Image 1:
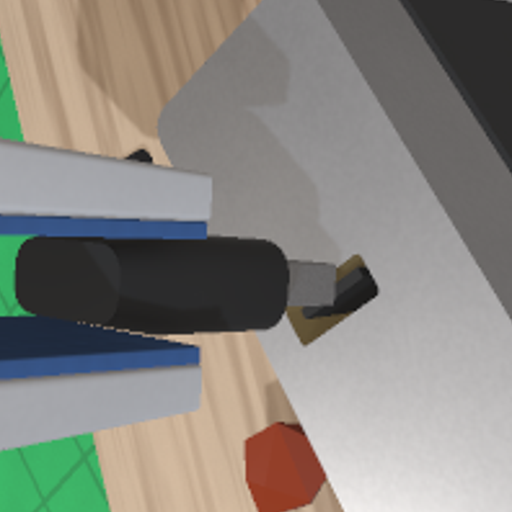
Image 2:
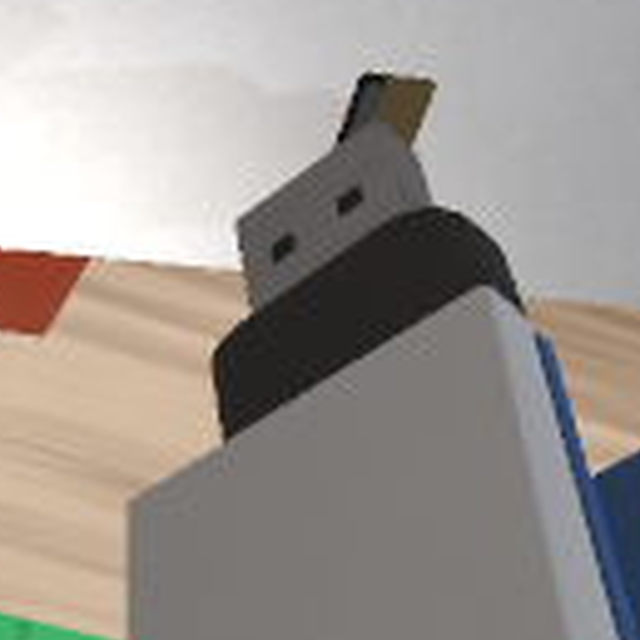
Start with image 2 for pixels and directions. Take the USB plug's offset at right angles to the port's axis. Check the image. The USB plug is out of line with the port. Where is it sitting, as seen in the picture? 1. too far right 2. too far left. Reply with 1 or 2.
2

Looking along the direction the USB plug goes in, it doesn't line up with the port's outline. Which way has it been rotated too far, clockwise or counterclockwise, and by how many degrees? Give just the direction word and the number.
clockwise 36

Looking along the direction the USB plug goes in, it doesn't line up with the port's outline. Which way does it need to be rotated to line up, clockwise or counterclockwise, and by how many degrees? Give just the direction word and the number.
counterclockwise 36

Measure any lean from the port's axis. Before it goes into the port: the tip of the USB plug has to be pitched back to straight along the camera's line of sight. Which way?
Toward the lens
